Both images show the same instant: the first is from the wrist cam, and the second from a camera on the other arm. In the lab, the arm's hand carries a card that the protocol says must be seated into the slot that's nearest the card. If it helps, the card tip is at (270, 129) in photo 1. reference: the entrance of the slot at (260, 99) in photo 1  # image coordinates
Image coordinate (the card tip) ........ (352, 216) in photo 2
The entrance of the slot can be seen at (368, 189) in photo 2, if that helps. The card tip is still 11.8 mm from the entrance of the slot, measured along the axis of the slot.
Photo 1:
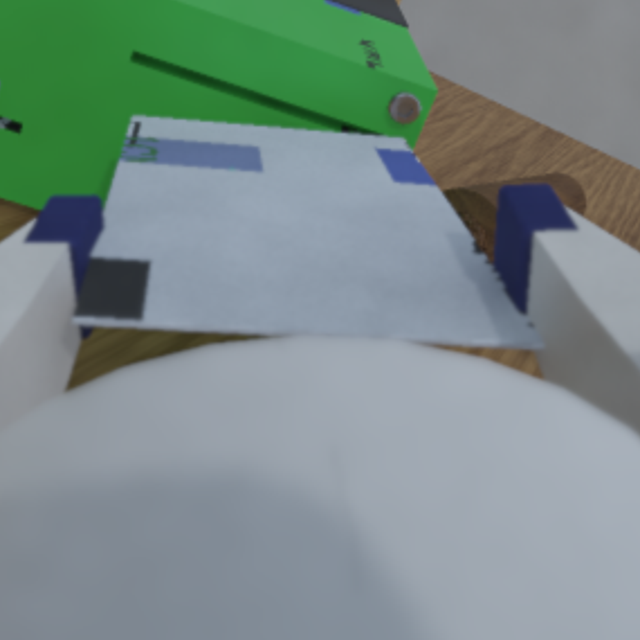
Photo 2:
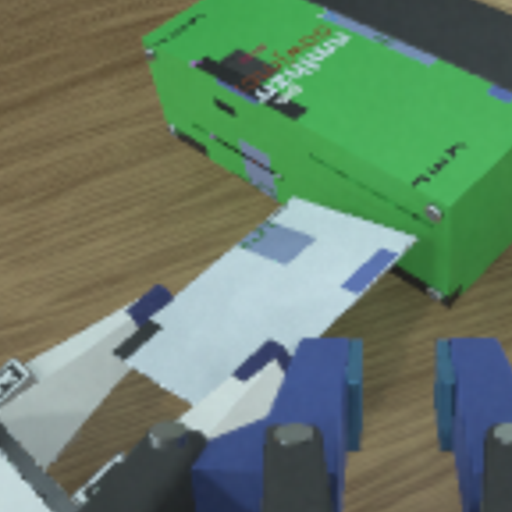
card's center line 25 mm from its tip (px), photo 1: (279, 167)
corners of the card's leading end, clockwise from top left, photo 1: (139, 115), (396, 137), (396, 141), (139, 120)
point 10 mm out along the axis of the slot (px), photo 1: (258, 114)
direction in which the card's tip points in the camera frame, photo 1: [-0.10, -0.34, 0.93]
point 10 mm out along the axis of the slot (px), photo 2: (348, 206)
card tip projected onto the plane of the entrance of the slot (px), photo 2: (375, 196)
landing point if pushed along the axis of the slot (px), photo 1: (271, 110)

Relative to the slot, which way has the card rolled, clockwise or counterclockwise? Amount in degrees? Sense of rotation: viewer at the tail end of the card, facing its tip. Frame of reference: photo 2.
13° counterclockwise

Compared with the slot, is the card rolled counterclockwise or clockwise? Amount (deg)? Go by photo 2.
13° counterclockwise

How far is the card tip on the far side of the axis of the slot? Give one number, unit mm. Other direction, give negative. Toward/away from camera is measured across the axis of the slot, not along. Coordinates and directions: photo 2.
0

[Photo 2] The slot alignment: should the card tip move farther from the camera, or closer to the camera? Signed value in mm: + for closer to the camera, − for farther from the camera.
0

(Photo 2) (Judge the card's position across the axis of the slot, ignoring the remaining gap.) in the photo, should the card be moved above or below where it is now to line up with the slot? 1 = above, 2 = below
1

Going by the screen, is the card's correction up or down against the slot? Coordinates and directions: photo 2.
The correction is up on the screen.

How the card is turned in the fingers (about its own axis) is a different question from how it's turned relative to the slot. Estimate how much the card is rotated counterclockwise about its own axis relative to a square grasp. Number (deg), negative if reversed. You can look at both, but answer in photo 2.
-8

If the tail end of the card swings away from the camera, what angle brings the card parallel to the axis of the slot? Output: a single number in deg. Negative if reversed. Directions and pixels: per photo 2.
6

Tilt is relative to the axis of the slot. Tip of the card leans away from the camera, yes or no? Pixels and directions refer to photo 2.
Yes

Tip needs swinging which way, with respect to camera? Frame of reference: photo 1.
Toward the camera.

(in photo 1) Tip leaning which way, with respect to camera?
Away from the camera.

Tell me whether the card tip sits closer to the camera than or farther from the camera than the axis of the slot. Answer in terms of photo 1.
farther

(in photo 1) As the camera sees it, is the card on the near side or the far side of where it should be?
the far side
